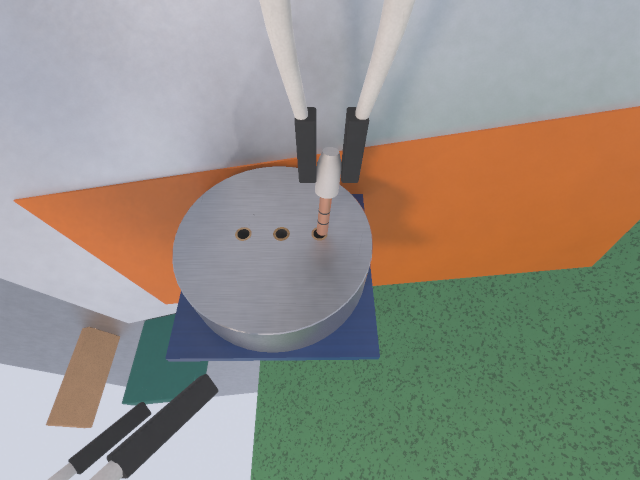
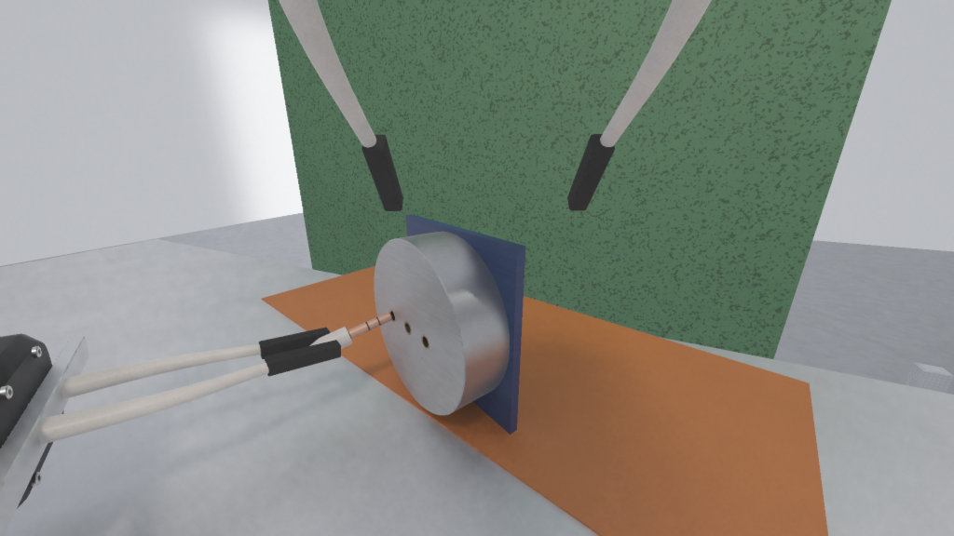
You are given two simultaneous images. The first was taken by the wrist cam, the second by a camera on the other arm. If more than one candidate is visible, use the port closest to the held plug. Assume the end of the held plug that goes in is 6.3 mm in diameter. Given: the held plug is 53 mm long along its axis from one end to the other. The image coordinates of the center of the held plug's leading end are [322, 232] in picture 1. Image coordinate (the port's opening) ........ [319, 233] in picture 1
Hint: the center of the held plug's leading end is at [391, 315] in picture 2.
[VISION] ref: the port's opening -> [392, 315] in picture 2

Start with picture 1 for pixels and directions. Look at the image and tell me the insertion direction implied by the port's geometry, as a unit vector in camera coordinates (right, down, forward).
[-0.01, 0.55, 0.84]
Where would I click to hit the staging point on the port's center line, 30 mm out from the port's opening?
[319, 200]
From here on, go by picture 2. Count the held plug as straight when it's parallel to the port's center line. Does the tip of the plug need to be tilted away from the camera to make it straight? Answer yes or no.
yes
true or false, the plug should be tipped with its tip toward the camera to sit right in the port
false
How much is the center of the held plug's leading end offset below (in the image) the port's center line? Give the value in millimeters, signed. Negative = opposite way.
0
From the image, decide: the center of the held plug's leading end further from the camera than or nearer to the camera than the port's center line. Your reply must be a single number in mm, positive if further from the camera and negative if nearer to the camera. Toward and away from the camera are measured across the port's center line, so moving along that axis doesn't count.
+1
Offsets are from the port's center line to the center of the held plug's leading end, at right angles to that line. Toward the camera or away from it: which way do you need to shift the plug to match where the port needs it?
Toward
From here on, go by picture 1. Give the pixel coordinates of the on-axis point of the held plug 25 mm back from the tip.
[325, 198]
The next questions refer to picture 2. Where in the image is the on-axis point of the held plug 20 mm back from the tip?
[363, 328]
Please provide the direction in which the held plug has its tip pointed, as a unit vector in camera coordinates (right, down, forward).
[0.80, -0.36, 0.47]
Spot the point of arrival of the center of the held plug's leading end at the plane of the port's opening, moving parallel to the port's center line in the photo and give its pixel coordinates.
[391, 315]
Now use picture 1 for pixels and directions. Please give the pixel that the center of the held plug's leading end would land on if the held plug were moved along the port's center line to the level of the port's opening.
[322, 233]
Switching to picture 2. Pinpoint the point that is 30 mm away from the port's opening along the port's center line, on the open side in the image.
[349, 329]
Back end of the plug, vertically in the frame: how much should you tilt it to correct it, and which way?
8°, up
